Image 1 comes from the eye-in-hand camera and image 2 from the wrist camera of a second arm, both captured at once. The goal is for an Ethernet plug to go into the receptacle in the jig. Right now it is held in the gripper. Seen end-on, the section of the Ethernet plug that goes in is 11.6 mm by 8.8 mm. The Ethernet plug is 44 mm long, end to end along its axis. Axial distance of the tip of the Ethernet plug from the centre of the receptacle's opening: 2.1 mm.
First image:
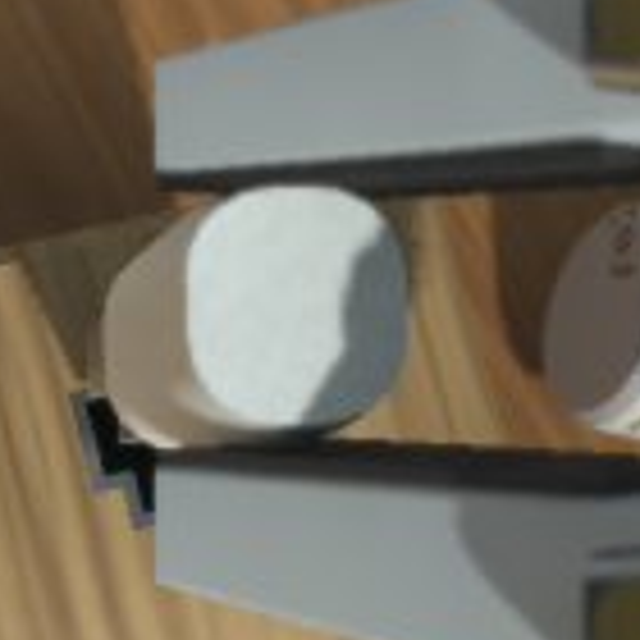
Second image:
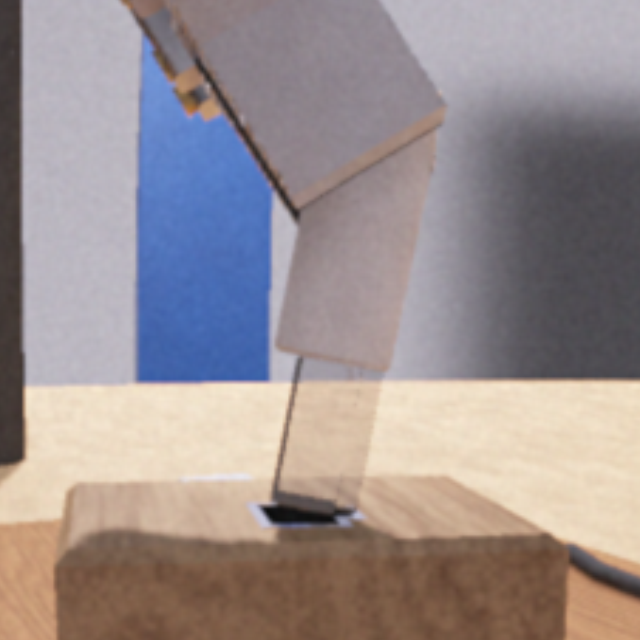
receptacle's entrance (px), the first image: (168, 422)
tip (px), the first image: (161, 363)
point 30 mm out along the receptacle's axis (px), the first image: (339, 382)
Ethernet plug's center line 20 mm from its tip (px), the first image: (210, 342)
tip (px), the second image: (304, 501)
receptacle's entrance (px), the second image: (297, 514)
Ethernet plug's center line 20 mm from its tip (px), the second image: (341, 313)
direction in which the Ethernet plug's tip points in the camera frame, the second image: [-0.20, 0.97, 0.12]
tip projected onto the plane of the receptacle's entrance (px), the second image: (304, 521)
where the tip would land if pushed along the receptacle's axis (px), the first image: (152, 366)
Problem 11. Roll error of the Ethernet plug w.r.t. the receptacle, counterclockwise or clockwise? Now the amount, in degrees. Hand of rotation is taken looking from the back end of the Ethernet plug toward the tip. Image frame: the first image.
13° clockwise
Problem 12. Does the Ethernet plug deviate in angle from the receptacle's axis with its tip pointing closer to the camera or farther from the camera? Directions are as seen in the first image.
farther
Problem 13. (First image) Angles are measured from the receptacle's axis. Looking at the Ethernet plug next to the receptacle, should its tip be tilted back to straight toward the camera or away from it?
Its tip should be tilted back toward the camera.
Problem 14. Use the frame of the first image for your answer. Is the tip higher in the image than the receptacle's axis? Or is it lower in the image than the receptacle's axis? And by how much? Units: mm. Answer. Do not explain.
4 mm higher
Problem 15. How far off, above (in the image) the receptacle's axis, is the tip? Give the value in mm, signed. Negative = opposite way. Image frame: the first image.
4
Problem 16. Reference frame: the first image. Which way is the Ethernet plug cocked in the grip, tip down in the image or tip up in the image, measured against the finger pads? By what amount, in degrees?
5° down
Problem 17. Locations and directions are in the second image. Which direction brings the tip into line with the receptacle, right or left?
left
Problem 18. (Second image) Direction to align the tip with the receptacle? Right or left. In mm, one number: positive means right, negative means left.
-1
